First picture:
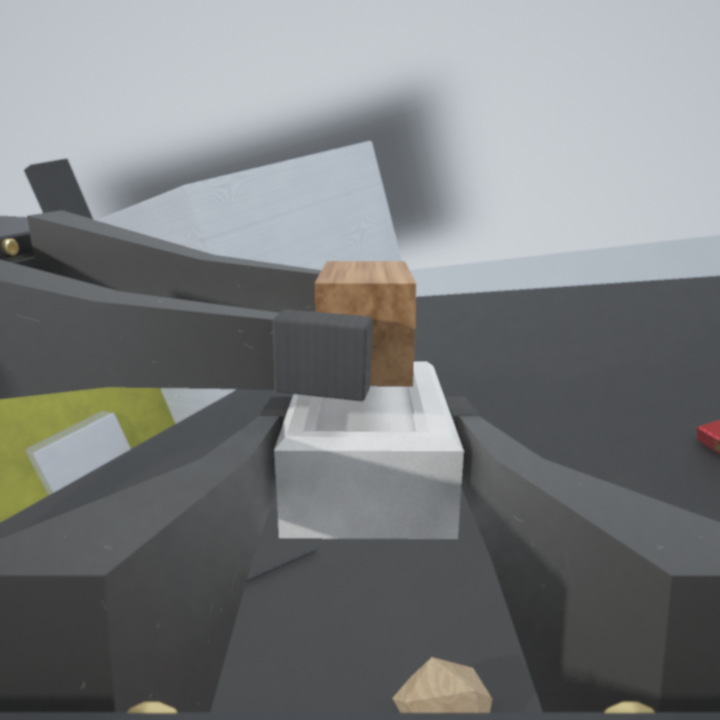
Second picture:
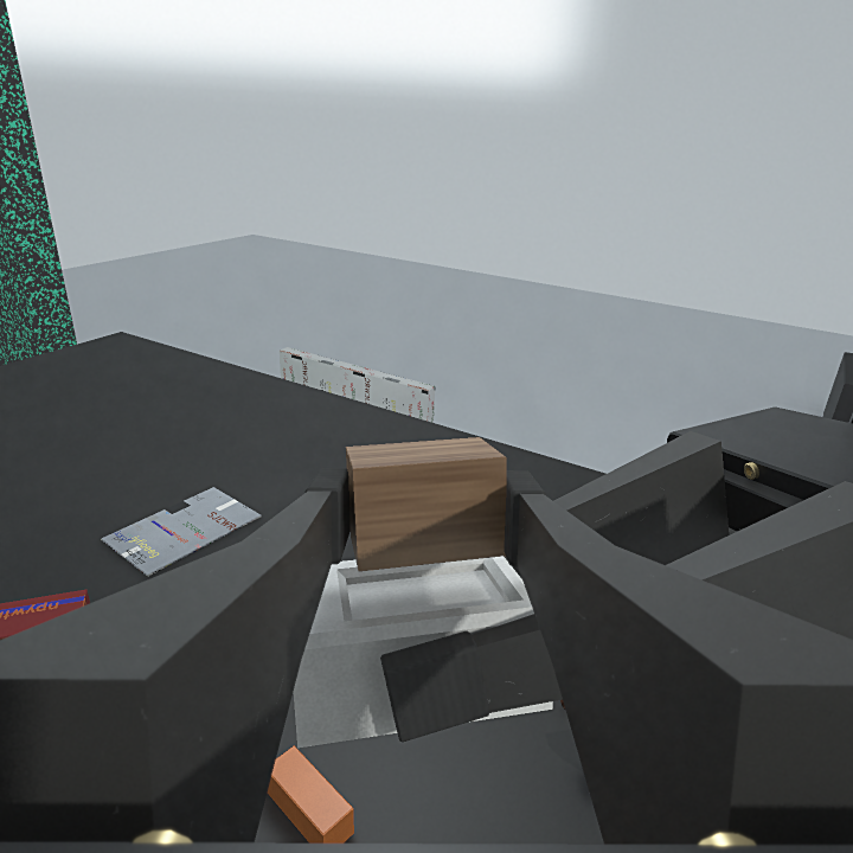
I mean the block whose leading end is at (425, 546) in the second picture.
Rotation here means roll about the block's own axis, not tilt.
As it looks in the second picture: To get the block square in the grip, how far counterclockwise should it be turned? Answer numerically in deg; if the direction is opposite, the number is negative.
-10
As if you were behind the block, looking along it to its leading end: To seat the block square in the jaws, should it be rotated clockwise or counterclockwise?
Clockwise
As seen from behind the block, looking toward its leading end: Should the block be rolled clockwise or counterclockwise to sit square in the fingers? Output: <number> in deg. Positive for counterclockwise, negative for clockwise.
-10
